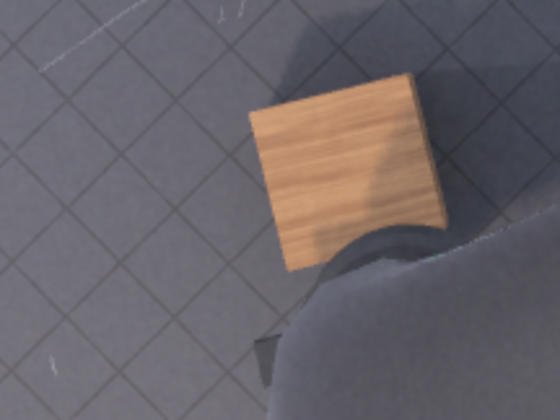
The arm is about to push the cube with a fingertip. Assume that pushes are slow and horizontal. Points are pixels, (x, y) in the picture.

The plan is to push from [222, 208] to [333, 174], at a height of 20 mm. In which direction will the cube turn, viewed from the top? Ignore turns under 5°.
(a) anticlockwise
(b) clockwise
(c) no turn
c

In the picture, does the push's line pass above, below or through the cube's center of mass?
Through it

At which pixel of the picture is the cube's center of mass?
[352, 166]
